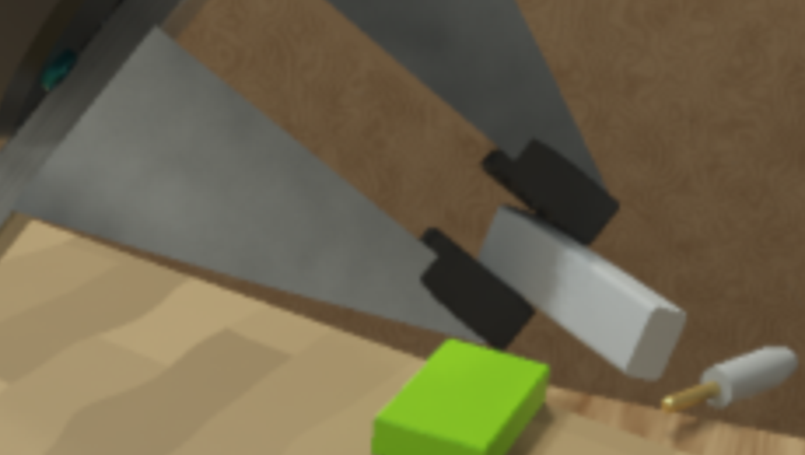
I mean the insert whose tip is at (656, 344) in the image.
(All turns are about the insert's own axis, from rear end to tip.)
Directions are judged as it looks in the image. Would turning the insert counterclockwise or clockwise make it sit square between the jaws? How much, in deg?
clockwise, 21°
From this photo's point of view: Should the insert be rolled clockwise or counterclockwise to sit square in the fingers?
clockwise
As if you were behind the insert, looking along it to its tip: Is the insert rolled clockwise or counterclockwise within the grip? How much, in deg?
clockwise, 21°
